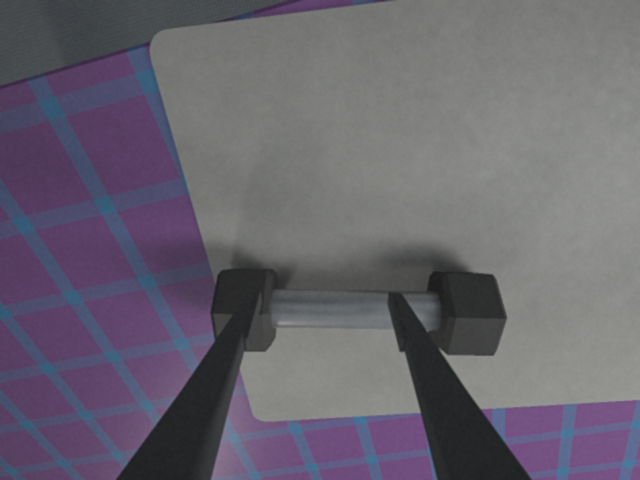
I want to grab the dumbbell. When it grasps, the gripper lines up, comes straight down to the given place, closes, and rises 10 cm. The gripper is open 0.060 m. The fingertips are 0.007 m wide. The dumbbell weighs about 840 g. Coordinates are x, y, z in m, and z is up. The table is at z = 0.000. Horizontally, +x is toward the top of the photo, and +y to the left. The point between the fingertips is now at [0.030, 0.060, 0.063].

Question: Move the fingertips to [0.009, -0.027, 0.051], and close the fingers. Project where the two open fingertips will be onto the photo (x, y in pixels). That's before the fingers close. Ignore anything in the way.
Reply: [430, 315] and [544, 316]

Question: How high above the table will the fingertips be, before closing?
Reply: 0.051 m

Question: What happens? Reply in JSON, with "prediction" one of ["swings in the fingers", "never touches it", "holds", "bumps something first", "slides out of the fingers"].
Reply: {"prediction": "never touches it"}

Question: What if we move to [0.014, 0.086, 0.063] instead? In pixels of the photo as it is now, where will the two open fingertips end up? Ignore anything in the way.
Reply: [211, 322] and [332, 322]

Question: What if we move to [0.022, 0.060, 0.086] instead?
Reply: [254, 343] and [394, 344]
